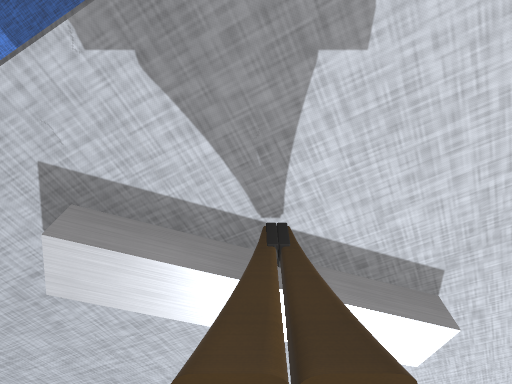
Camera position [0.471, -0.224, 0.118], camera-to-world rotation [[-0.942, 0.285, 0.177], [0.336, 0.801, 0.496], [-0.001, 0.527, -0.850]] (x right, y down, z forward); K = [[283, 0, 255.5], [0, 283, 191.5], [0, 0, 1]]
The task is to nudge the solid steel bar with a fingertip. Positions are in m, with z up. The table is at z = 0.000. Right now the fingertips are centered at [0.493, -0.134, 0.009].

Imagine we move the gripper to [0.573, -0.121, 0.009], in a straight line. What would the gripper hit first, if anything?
The solid steel bar

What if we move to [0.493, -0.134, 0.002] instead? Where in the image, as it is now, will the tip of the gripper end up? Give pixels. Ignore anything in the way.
[275, 224]
